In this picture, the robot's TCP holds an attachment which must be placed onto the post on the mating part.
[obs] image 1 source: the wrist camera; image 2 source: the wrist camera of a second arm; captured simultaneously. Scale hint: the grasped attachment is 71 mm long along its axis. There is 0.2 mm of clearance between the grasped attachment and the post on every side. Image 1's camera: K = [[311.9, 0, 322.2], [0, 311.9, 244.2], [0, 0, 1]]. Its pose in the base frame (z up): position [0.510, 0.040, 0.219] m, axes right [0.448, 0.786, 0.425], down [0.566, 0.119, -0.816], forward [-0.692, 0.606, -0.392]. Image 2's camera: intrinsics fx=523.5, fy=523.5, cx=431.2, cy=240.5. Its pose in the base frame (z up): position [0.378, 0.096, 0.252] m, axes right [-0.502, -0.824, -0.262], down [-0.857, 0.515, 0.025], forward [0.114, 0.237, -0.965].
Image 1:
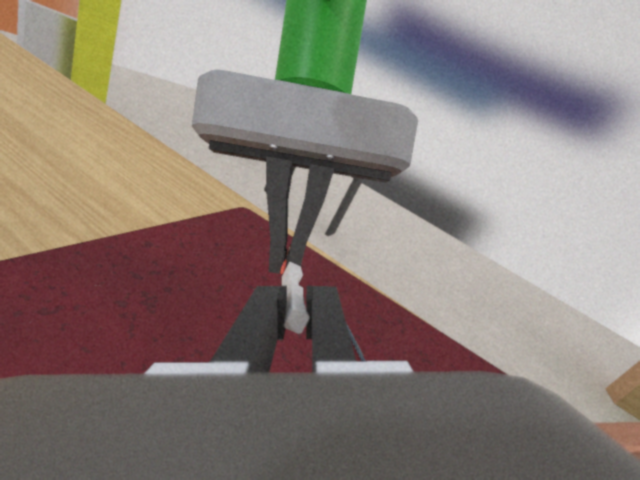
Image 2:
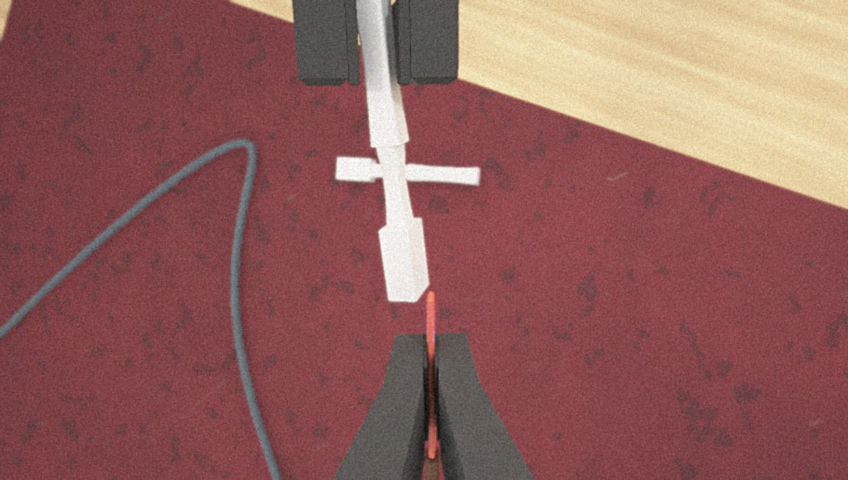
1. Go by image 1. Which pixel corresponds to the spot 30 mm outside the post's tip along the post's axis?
[276, 283]
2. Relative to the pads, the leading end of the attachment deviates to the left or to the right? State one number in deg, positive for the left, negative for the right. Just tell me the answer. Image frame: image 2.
-5
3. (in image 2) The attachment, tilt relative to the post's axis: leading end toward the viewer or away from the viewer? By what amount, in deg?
toward, 1 degree
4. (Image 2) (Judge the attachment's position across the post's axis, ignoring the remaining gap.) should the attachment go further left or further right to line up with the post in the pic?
further right
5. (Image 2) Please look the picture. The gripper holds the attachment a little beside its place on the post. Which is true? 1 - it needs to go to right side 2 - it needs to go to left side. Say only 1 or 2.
1
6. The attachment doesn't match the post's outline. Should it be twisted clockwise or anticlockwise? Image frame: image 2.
anticlockwise
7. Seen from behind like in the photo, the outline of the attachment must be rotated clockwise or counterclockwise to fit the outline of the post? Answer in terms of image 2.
counterclockwise
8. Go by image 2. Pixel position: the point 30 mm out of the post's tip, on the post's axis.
[429, 177]
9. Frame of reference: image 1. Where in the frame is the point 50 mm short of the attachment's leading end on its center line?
[294, 301]
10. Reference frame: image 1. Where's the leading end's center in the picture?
[291, 272]
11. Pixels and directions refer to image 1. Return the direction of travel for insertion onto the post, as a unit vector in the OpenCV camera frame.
[-0.03, -0.14, 0.99]
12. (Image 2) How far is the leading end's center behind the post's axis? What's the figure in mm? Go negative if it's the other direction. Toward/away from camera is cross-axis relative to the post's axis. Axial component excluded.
0.4
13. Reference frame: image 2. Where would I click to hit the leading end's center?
[409, 292]
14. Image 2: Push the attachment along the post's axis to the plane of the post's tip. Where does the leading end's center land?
[409, 295]
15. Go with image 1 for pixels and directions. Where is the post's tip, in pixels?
[282, 270]
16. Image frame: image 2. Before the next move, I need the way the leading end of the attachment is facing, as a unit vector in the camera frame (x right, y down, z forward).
[0.10, 0.95, 0.31]
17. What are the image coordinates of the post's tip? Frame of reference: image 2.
[430, 295]
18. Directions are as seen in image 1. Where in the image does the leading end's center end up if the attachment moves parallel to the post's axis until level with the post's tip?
[291, 272]
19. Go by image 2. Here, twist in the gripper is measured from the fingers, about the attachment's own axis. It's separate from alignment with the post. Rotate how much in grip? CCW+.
+26°
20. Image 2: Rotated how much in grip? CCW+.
-26°
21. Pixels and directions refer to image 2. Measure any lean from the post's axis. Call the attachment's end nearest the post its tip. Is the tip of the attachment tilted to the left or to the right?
The tip is tilted to the right.
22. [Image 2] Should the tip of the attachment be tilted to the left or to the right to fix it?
The tip should be tilted to the left.
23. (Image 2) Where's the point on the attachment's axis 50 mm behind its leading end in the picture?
[383, 86]
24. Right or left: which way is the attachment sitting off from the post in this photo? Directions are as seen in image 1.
right
